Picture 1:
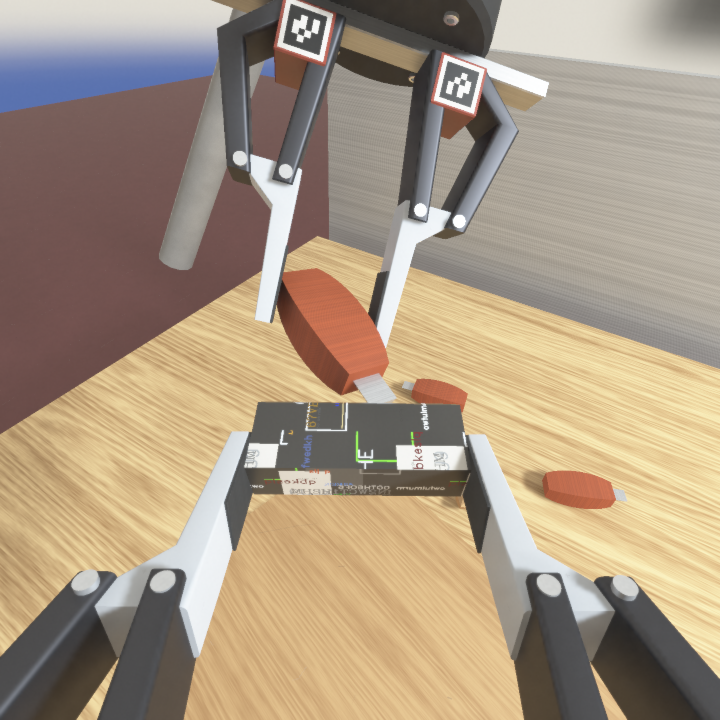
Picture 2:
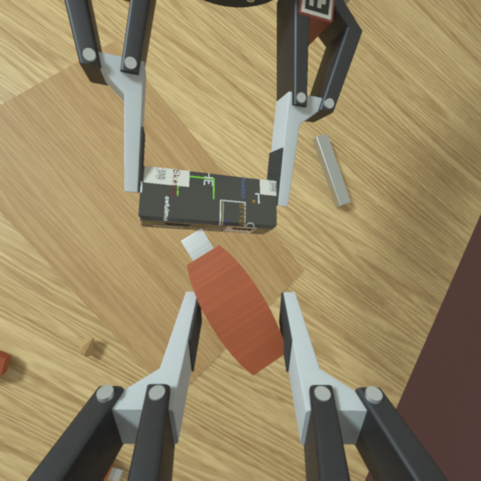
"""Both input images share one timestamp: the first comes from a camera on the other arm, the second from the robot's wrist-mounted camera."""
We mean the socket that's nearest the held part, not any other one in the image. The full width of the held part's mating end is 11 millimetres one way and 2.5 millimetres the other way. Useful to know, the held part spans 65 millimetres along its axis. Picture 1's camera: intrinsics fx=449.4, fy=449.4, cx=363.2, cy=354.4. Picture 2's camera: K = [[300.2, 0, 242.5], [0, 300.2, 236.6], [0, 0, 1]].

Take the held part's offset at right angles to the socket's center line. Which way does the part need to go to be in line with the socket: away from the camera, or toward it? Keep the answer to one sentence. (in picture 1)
It needs to go toward the camera.

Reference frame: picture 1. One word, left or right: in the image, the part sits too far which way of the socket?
left

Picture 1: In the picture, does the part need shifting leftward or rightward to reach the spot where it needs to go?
It needs shifting rightward.

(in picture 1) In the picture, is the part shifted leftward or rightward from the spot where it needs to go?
It's shifted leftward.

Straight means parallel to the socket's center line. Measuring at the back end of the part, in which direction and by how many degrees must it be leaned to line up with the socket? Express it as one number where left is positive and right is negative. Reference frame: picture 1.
-30°

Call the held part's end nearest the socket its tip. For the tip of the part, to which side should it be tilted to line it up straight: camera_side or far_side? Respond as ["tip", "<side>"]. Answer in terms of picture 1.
["tip", "camera_side"]
